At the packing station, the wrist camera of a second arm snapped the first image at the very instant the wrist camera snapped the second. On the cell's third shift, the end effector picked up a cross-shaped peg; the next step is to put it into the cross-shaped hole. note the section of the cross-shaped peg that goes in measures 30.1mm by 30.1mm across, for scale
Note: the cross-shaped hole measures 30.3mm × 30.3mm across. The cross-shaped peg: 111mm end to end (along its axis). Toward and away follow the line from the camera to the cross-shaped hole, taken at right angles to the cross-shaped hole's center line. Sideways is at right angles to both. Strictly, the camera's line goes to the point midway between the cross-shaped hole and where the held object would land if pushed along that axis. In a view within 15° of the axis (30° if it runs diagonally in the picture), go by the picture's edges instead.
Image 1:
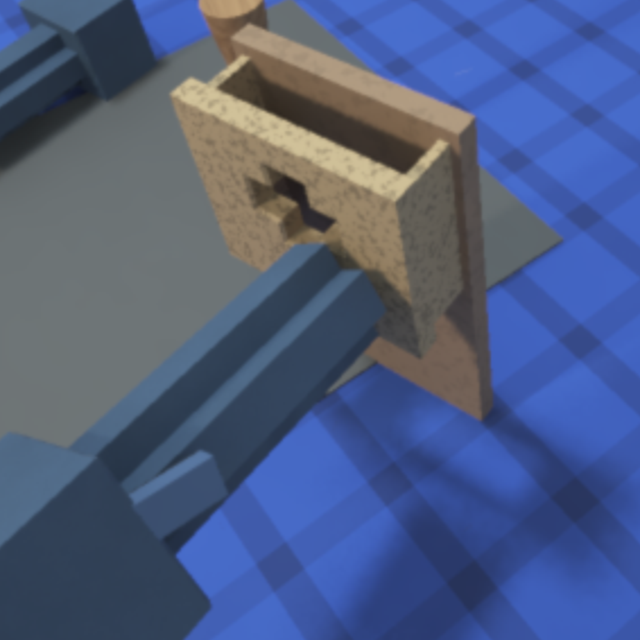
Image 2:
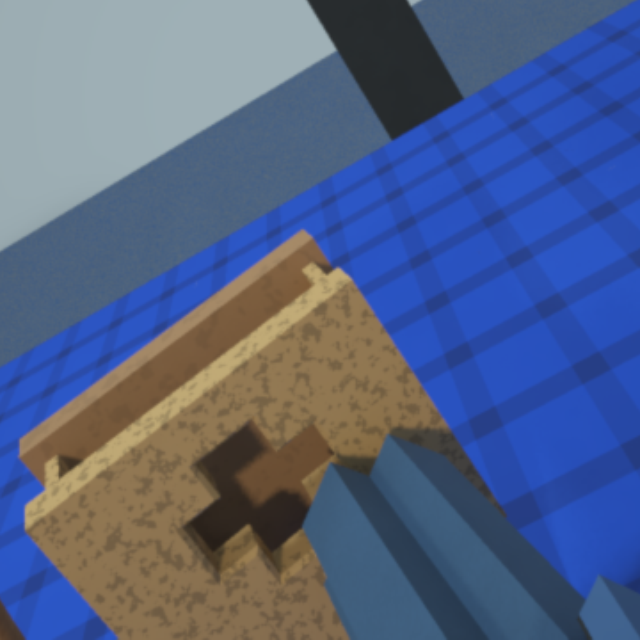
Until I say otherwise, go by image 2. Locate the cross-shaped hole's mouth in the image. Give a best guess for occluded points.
(268, 501)
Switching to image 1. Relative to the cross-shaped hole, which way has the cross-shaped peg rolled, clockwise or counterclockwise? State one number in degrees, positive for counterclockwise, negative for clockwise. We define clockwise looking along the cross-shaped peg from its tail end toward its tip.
30.5
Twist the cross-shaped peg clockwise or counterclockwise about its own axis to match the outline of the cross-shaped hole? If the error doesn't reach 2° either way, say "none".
clockwise
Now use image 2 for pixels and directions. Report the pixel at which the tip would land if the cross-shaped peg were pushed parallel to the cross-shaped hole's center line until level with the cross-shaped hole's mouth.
(374, 503)
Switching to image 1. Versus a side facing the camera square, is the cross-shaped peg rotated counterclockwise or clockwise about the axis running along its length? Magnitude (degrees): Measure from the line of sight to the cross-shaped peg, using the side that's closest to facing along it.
clockwise, 26.8°
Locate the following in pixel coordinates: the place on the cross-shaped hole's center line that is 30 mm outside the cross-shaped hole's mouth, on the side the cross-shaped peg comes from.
(213, 295)
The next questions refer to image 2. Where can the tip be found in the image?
(384, 518)
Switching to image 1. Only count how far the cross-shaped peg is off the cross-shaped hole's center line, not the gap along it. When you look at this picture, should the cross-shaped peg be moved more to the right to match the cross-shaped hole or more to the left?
left
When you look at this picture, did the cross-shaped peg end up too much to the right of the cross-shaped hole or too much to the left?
right
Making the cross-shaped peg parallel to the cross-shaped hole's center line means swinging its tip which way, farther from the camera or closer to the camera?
closer
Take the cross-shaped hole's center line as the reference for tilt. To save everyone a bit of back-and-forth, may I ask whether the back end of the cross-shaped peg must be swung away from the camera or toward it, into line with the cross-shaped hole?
Away
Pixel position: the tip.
(337, 290)
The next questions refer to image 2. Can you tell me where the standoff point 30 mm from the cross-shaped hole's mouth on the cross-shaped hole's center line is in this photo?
(320, 612)
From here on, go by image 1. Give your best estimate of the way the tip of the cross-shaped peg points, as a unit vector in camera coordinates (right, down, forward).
[0.56, -0.56, 0.61]
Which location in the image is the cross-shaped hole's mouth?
(293, 215)
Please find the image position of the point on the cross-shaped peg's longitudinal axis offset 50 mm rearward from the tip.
(200, 424)
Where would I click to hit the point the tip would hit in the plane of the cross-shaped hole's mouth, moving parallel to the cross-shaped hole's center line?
(349, 276)
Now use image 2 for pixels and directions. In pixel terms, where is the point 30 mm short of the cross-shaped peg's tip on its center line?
(451, 614)
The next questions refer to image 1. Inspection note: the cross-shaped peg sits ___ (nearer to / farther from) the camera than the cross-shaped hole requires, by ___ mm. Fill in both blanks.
Farther from, 4 mm
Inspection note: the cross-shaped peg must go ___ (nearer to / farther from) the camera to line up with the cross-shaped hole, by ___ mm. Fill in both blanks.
Nearer to, 4 mm
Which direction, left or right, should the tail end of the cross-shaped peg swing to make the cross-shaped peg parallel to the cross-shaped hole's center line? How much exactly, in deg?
right, 3.2°
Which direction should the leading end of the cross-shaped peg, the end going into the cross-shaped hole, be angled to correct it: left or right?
left
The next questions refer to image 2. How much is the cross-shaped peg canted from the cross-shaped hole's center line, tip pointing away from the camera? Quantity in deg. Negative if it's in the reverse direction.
6.8
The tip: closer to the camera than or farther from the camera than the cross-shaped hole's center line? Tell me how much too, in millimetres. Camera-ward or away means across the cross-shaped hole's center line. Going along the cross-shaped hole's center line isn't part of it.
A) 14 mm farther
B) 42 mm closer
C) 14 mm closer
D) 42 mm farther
A
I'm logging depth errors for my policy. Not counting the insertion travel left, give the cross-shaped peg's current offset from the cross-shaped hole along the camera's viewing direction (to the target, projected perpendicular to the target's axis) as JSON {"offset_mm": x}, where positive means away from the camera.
{"offset_mm": 14}
